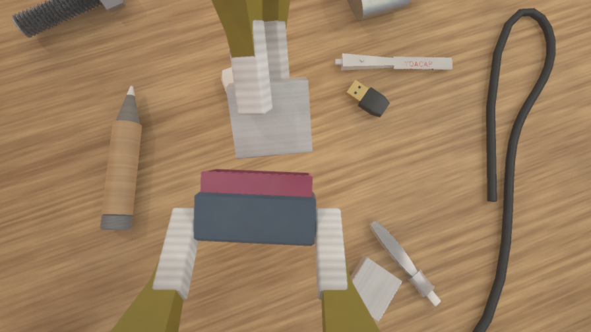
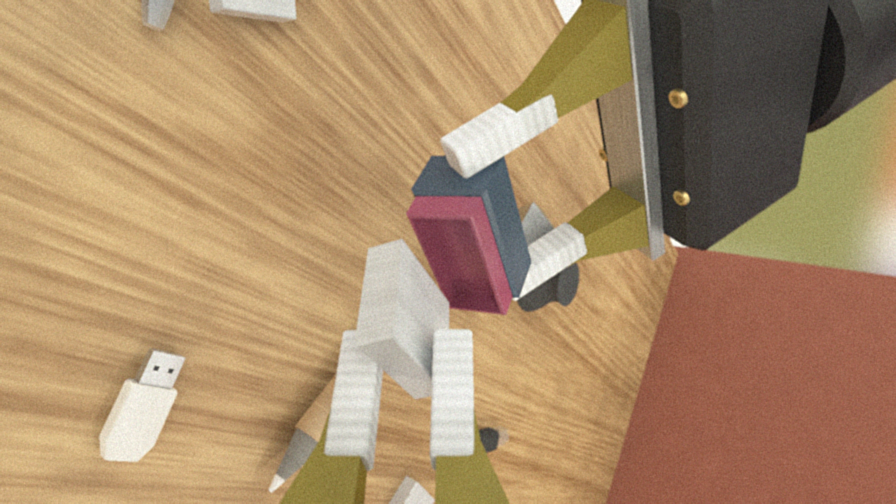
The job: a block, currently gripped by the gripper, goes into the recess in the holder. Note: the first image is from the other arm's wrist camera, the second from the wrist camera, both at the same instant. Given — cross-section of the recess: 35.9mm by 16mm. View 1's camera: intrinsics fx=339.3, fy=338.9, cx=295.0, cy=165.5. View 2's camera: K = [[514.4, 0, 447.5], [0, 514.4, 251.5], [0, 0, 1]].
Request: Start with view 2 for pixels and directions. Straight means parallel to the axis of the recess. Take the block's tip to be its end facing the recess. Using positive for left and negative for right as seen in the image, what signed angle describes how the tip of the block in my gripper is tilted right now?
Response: 19.0°
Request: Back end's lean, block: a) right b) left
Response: a
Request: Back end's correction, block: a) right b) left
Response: b
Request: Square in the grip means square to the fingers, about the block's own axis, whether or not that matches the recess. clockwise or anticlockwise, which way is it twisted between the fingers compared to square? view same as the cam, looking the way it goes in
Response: anticlockwise
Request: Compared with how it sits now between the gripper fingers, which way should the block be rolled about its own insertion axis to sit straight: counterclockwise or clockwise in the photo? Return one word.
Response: clockwise
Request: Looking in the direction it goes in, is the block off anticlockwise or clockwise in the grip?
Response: anticlockwise
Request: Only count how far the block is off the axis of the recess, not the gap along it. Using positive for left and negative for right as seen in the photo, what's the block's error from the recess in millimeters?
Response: +10 mm
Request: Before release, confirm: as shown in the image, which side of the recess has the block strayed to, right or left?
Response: Left
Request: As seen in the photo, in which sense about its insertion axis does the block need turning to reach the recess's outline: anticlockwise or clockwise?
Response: clockwise
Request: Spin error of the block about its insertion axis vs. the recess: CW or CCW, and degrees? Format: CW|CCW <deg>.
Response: CCW 5.2
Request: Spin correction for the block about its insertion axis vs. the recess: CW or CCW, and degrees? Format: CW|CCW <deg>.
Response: CW 5.2
